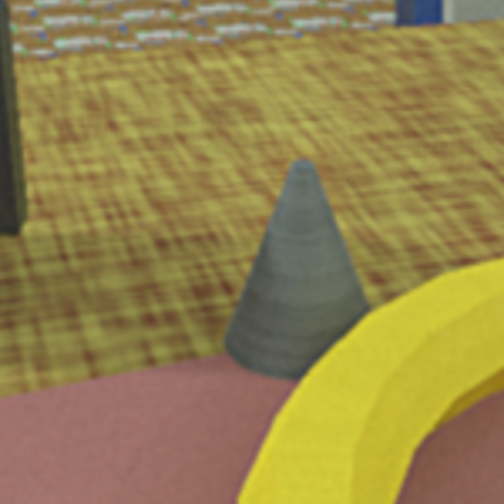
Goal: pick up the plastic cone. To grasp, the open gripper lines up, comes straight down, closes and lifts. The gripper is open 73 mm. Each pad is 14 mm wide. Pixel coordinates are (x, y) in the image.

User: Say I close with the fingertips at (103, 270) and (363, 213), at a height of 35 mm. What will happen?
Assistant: It's held firmly, and lifts cleanly.
